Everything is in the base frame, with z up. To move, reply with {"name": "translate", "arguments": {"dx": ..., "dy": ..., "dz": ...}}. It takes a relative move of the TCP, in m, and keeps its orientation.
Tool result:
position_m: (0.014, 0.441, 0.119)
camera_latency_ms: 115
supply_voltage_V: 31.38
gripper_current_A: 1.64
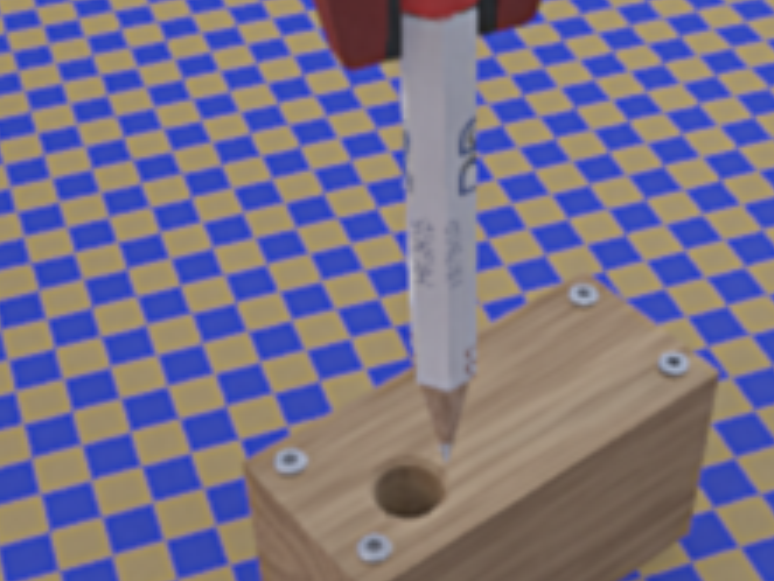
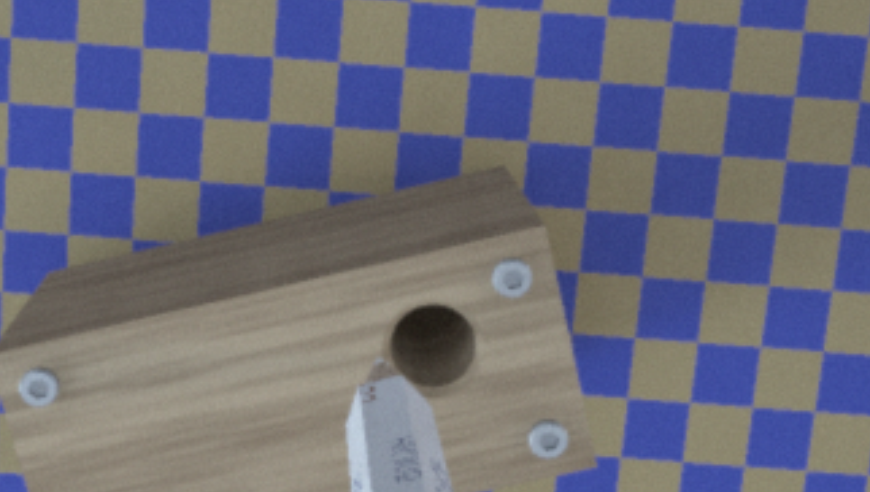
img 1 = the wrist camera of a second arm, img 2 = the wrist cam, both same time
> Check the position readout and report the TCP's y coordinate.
0.441

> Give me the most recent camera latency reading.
115 ms
